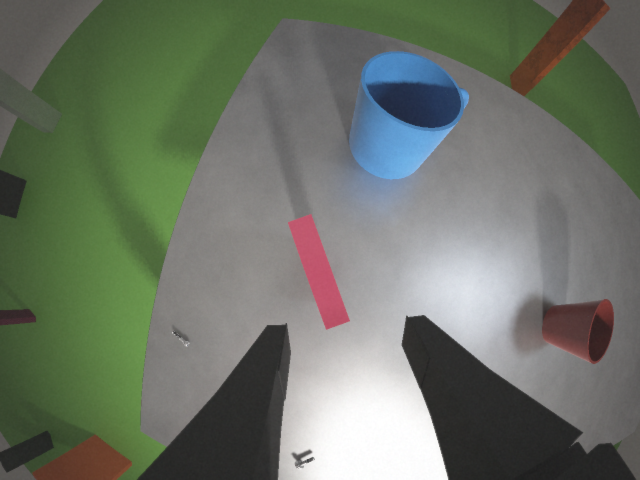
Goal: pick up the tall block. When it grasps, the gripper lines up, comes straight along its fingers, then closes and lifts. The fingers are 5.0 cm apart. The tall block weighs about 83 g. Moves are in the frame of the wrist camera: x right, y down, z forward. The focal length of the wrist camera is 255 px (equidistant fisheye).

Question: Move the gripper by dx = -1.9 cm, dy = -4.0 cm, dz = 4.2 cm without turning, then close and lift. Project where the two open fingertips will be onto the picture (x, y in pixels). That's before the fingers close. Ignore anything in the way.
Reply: [265, 243] and [351, 239]

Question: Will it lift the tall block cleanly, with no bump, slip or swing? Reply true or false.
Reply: true

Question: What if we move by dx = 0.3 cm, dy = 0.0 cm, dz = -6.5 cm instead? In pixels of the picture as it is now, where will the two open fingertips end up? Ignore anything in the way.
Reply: [270, 449] and [495, 415]

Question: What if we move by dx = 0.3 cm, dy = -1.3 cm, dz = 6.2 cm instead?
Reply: [304, 283] and [379, 279]

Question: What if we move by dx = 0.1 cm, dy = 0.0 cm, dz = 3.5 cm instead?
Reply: [297, 315] and [385, 310]

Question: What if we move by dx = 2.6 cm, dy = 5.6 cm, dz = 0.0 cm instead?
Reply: [345, 433] and [437, 418]

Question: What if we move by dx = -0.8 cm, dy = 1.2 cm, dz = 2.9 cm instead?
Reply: [280, 338] and [371, 334]

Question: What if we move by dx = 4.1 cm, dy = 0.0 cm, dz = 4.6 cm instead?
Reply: [365, 309] and [439, 301]

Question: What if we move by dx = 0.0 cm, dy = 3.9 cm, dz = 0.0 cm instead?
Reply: [292, 409] and [395, 402]

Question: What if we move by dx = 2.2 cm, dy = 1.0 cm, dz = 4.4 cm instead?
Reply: [334, 326] and [413, 319]
